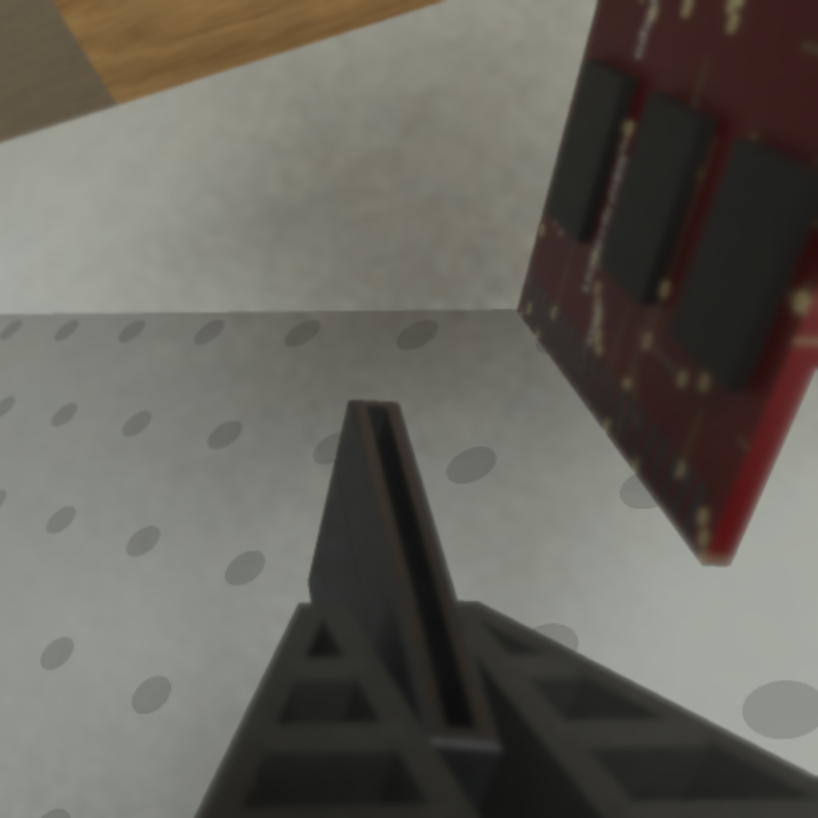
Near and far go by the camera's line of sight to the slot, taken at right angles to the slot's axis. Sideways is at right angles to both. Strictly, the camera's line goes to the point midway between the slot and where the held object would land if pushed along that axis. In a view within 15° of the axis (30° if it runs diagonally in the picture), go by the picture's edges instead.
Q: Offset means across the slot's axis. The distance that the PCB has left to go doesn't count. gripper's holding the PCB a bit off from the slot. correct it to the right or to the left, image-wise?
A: to the left
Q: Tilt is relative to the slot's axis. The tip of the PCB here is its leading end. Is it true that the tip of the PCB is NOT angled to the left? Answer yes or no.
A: yes
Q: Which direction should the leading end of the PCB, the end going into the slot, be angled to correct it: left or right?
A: left
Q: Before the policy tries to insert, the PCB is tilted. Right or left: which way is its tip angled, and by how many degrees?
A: Right, 3 degrees
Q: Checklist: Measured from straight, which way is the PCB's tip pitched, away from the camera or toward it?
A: The tip is pitched 5° toward the camera.
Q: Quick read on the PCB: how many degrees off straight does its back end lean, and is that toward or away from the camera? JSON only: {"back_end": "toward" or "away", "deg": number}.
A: {"back_end": "away", "deg": 5}
